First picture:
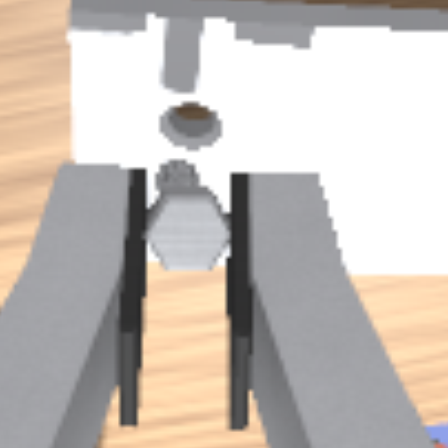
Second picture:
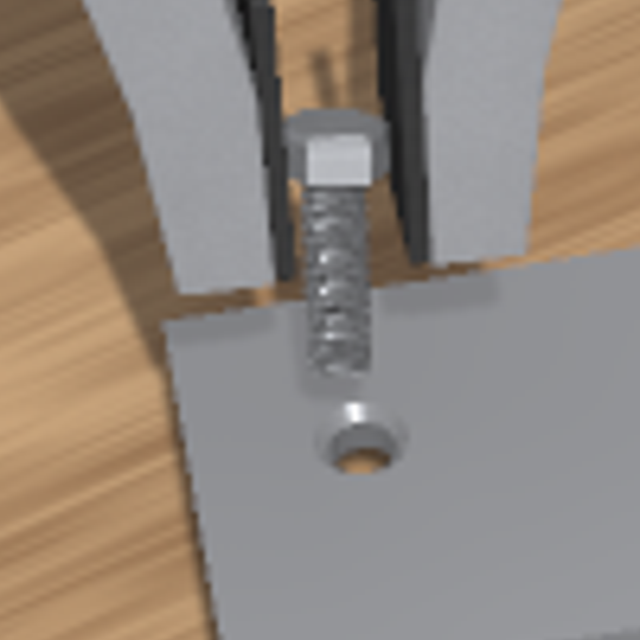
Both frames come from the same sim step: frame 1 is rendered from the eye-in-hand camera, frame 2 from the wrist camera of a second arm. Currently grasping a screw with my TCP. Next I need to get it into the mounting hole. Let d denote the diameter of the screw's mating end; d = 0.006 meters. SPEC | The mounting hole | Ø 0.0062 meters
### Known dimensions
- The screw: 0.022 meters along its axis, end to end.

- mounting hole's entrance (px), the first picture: [191, 126]
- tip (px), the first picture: [177, 178]
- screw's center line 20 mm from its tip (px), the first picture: [187, 228]
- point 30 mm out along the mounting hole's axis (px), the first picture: [174, 291]
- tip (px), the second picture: [340, 368]
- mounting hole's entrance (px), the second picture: [361, 438]
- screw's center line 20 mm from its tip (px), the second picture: [332, 148]
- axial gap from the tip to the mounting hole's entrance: 10.1 mm
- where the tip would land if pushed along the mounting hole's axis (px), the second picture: [350, 443]
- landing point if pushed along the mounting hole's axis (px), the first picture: [183, 127]

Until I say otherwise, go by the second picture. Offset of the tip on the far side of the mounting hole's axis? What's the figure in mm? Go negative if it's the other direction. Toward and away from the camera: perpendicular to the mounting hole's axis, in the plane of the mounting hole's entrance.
-0.4

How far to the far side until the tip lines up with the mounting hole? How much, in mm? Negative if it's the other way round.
0.4

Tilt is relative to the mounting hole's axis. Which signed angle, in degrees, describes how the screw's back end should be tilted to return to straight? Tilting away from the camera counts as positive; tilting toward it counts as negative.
-27°

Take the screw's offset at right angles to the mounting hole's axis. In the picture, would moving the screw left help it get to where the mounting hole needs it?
No

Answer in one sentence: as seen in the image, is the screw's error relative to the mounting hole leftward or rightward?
Its error is leftward.
